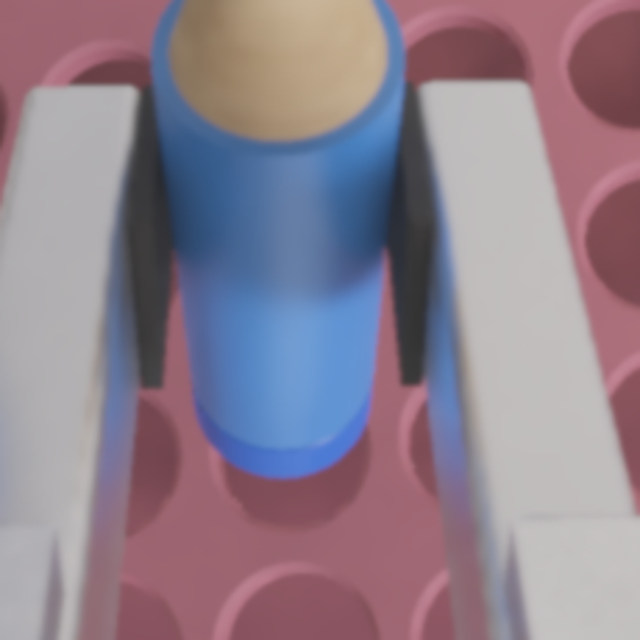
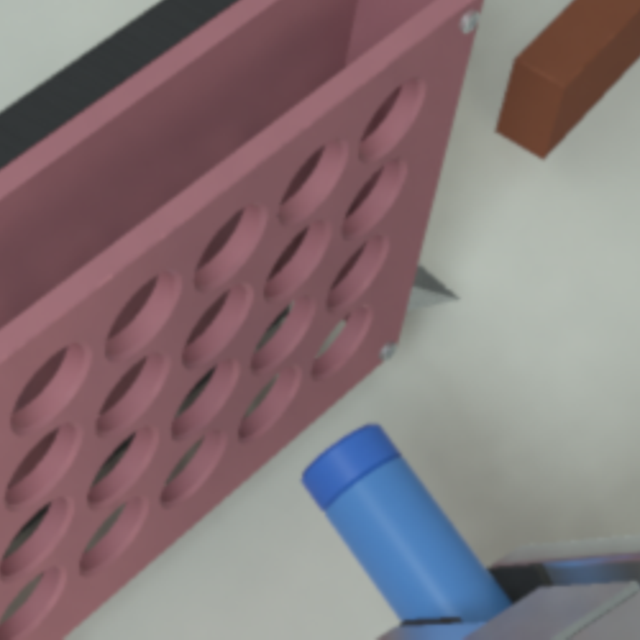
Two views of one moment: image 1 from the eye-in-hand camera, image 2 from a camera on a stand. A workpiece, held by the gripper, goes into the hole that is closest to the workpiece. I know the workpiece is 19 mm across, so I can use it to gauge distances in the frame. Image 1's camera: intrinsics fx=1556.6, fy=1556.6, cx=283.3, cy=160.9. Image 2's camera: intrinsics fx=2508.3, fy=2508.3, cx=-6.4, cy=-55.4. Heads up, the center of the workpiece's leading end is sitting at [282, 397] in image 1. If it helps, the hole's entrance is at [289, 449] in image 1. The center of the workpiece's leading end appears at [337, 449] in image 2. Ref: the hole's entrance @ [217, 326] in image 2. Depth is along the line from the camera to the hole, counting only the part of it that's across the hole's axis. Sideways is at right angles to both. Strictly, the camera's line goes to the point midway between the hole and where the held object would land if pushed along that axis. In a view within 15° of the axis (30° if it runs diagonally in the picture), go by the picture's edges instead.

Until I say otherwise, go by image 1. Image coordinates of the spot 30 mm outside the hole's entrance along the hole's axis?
[246, 409]

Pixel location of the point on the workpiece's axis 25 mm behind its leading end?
[280, 286]

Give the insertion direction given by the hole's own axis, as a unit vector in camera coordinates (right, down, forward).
[0.16, 0.32, 0.93]

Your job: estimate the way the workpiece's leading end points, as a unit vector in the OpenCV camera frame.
[0.00, 0.55, 0.84]

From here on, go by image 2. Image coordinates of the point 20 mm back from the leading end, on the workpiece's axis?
[400, 536]

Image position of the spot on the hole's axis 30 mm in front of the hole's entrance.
[331, 417]

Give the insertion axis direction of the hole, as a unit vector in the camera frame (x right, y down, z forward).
[-0.70, -0.52, 0.50]

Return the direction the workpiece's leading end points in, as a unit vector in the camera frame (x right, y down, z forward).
[-0.54, -0.74, 0.39]

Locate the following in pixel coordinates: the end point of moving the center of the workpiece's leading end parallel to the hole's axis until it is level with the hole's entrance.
[201, 339]

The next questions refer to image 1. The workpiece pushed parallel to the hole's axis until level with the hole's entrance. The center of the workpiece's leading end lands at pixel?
[327, 447]

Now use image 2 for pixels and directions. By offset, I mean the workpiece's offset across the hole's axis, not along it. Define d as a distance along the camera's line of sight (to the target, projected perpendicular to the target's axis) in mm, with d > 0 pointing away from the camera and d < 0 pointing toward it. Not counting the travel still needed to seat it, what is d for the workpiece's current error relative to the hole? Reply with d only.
-3
